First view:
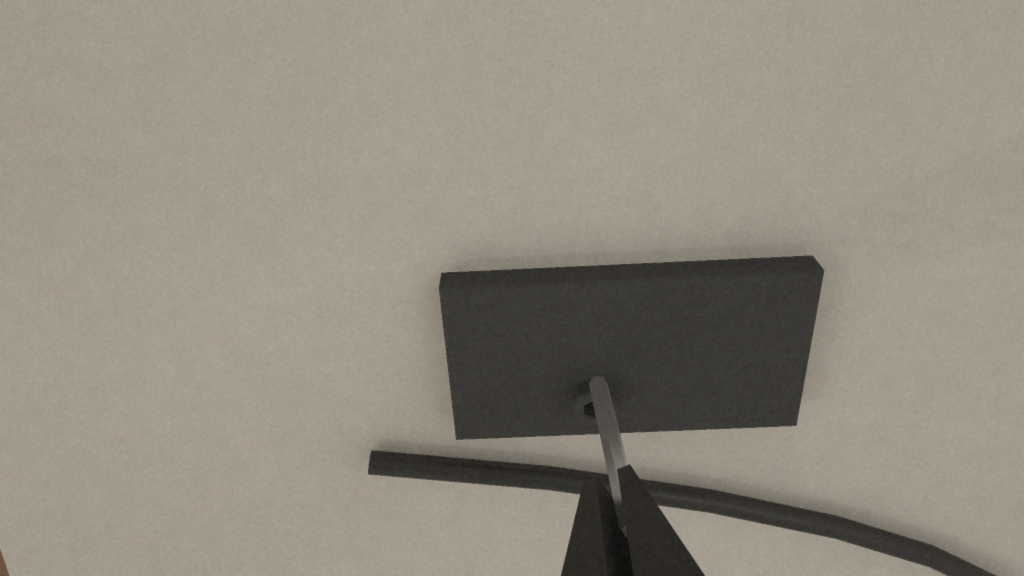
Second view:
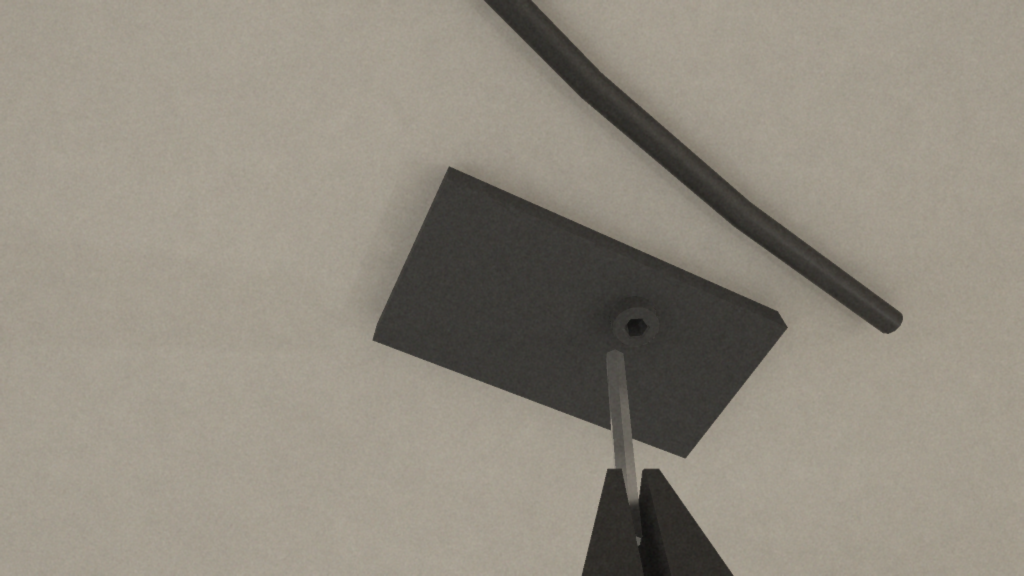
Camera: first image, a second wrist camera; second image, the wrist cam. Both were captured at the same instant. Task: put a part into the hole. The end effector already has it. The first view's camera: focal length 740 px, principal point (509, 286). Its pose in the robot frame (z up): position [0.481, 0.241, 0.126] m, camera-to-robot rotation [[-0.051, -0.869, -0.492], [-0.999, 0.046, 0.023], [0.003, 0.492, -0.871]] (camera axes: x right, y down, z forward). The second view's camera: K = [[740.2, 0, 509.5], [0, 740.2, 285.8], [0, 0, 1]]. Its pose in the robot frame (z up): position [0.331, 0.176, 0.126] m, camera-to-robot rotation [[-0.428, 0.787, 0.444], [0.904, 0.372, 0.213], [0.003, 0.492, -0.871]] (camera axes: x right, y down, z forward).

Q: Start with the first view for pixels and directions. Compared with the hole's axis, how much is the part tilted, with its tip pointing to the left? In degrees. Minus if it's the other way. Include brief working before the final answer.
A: Tip at (597, 383)
20 mm back along its center line: (612, 444)
If it were straight, that would be at (610, 455)
The difference has a component of 3.5 px to the right
At about 5.99 px/mm, that's 3.5 / 5.99 = 0.6 mm
Its rear end leans asin(0.6 / 20) = 2° that way, so its tip points to the left
Answer: +2
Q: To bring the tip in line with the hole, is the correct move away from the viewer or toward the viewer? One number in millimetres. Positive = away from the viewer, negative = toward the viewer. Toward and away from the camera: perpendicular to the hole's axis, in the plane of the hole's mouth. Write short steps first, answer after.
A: The first view: tip at (597, 383), hole at (593, 410)
The second view: tip at (614, 355), hole at (636, 328)
Let g be the gap along the axis, d the offset away from the first view's camera, and s the offset to the right in the first view
s ≈ 1.6 mm
In the first view it looks -5.0 mm out along the axis: 0.64 g + 0.77 d - 0.01 s = -5.0
In the second view it looks 3.9 mm out along the axis: 0.56 g - 0.68 d - 0.48 s = 3.9
Solving: g = 0.2 mm, d = -6.7 mm
Answer: +6.7
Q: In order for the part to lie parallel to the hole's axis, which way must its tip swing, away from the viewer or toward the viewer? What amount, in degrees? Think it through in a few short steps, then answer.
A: Tip at (597, 383)
20 mm back along its center line: (612, 444)
If it were straight, that would be at (610, 455)
The difference has a component of 10.1 px toward the viewer
At about 4.52 px/mm, that's 10.1 / 4.52 = 2.2 mm
Its rear end leans asin(2.2 / 20) = 6° that way, so its tip points away from the viewer
Answer: toward, 6°
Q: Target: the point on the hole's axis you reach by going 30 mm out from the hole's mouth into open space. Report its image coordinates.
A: (612, 528)
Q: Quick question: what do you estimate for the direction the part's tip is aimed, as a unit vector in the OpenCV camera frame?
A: [-0.01, -0.39, 0.92]
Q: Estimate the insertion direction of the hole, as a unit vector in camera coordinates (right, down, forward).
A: [0.00, -0.49, 0.87]
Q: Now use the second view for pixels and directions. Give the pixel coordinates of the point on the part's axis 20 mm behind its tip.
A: (621, 434)
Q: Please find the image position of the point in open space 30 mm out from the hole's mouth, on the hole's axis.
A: (666, 437)
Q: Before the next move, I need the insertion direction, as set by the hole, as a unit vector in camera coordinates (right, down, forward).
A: [0.00, -0.49, 0.87]
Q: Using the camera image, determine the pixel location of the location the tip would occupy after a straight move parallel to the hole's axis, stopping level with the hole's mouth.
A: (614, 355)
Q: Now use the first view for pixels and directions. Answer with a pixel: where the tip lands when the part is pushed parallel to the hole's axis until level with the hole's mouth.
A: (597, 382)
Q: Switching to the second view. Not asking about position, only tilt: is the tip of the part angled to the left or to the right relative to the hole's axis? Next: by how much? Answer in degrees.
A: right, 5°
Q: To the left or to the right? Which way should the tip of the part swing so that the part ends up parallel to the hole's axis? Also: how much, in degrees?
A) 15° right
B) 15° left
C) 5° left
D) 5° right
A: C
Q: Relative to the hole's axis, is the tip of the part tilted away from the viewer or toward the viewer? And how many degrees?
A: toward, 4°
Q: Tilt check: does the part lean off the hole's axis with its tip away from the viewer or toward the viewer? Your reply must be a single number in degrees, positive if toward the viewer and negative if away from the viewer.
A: +4
